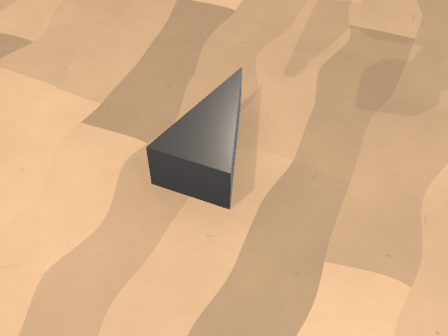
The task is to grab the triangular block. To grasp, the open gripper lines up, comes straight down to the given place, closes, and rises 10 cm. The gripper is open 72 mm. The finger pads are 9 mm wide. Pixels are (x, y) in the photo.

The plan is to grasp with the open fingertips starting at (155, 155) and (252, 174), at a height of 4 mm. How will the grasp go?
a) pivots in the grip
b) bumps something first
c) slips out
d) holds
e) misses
d
